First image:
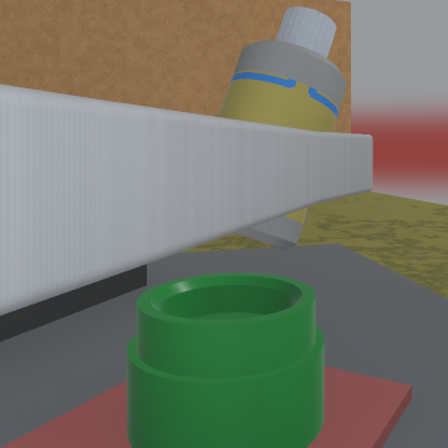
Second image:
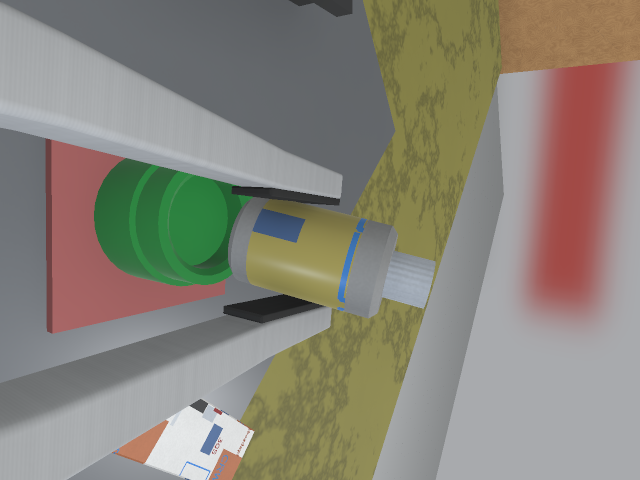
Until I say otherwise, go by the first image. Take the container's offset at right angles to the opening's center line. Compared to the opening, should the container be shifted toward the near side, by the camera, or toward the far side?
Toward the far side, 2.1 mm.
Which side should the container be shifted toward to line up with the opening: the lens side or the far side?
the far side
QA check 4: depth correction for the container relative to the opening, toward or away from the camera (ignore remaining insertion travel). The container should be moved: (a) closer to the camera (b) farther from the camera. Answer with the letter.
b
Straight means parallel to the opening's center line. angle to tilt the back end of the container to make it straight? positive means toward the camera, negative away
+9.6°
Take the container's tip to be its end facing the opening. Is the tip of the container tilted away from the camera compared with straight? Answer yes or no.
no
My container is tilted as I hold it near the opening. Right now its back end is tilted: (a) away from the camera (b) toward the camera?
a
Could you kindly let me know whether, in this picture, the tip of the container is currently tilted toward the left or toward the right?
The tip is tilted toward the left.
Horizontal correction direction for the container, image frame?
left
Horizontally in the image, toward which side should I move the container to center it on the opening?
The left.
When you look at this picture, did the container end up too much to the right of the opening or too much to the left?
right
